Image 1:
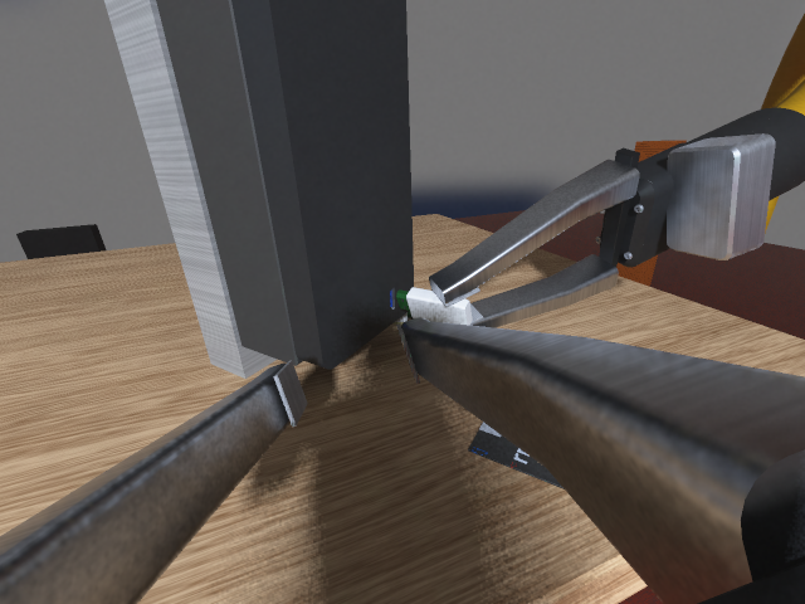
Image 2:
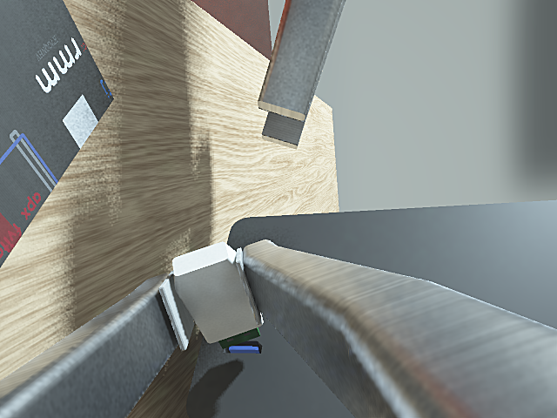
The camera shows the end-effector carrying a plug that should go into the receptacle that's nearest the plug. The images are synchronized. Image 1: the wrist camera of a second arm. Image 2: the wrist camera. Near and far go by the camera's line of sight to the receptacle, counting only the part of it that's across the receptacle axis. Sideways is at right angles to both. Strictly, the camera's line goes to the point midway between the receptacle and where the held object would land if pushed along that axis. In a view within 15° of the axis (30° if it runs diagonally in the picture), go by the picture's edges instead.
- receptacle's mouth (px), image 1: (392, 299)
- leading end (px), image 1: (399, 300)
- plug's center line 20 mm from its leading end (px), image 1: (428, 306)
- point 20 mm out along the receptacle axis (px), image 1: (420, 304)
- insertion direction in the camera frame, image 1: [-0.86, -0.18, 0.49]
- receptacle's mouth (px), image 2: (243, 346)
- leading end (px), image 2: (240, 337)
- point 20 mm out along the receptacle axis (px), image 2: (228, 317)
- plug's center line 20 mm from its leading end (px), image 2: (224, 306)
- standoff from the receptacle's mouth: 5.7 mm
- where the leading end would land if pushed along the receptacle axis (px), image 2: (244, 345)
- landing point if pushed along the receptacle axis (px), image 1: (391, 298)
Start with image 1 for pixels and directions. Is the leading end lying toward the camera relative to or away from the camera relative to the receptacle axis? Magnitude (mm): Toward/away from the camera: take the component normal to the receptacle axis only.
toward, 0.7 mm
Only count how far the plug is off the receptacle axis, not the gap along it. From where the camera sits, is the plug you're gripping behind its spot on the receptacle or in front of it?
In front
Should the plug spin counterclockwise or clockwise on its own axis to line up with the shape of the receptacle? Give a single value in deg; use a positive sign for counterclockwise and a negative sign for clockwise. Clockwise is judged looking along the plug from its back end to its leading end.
-22
